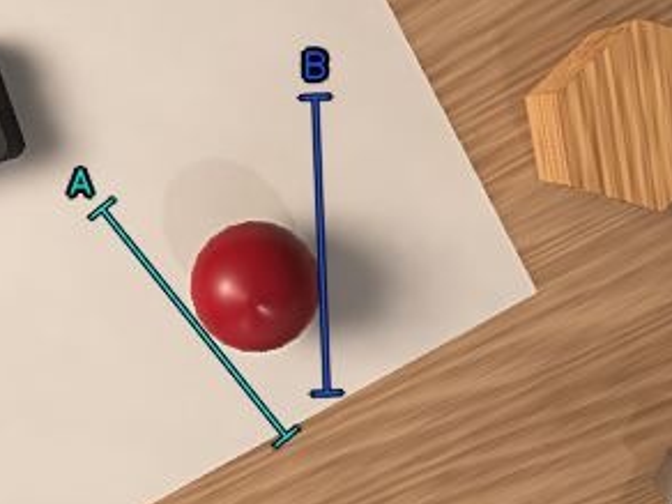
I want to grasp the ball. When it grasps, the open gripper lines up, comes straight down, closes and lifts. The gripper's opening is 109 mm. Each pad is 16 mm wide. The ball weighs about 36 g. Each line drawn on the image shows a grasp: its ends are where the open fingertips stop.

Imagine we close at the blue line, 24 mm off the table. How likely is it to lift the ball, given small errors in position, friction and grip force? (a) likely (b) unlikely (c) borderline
b
